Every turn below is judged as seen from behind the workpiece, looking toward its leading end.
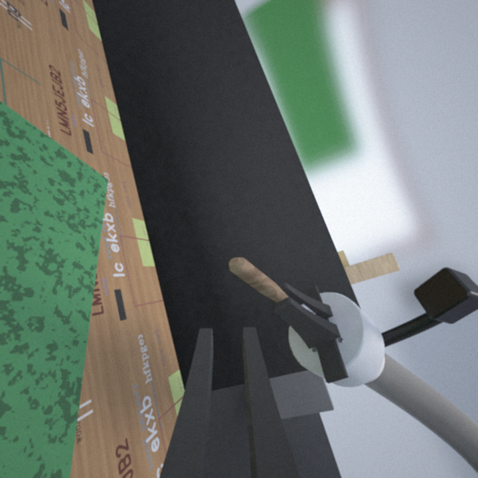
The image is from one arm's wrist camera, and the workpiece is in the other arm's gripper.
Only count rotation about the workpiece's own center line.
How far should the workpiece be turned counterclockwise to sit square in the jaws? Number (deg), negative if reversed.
-19
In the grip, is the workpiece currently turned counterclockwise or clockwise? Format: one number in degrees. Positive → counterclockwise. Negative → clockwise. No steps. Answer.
19
